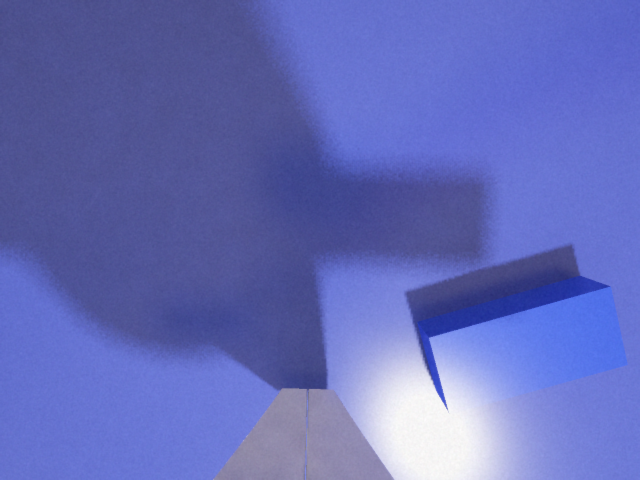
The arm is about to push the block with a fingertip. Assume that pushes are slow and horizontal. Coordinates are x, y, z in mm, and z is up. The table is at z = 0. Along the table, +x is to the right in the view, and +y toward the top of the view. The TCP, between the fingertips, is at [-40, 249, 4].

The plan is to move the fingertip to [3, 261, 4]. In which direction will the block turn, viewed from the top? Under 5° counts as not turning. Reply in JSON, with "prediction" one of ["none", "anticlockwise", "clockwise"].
{"prediction": "none"}

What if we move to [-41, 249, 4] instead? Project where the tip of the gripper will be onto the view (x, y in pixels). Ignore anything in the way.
[302, 397]

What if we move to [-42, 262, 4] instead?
[298, 350]
